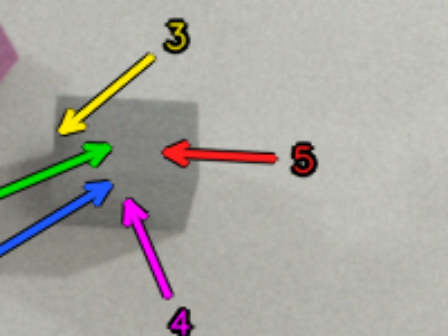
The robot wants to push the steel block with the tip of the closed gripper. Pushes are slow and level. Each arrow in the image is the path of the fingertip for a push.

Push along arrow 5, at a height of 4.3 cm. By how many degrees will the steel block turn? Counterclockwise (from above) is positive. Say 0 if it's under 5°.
0
